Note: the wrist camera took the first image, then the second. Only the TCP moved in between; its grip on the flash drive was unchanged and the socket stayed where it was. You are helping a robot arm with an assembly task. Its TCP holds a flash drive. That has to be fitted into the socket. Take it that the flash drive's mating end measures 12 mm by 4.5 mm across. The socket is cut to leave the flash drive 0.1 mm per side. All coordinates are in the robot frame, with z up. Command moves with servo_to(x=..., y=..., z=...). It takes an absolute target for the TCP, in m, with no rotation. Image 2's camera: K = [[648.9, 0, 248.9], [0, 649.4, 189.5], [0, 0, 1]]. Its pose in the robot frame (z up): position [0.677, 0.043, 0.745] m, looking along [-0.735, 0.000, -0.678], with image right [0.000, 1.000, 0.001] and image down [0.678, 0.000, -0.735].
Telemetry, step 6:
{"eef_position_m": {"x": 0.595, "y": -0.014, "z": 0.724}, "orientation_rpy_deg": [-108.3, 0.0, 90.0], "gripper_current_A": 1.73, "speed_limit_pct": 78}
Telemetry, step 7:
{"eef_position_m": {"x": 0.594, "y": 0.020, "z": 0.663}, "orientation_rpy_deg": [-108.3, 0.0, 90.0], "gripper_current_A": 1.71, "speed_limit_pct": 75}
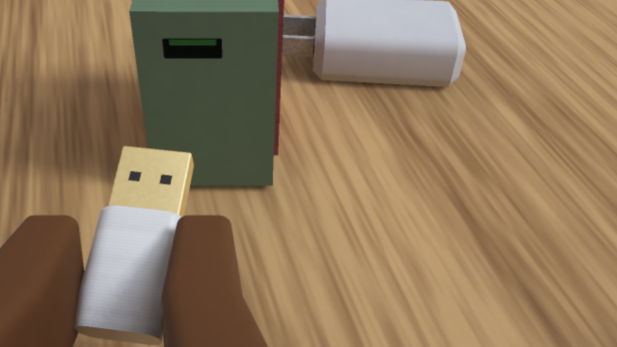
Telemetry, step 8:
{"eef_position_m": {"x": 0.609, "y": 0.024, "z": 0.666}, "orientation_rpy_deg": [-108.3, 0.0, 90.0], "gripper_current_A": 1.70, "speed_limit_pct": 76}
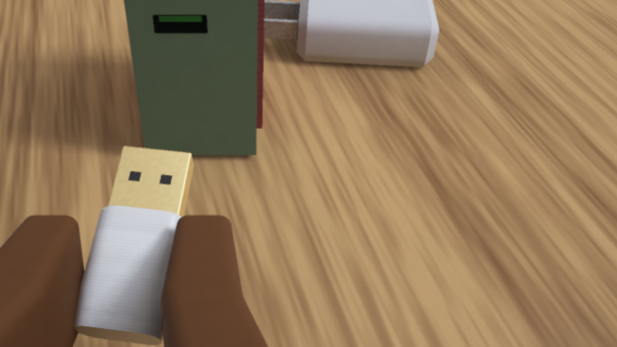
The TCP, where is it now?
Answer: {"x": 0.609, "y": 0.024, "z": 0.666}

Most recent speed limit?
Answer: 76%

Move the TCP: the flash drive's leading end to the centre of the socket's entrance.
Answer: servo_to(x=0.563, y=0.024, z=0.666)
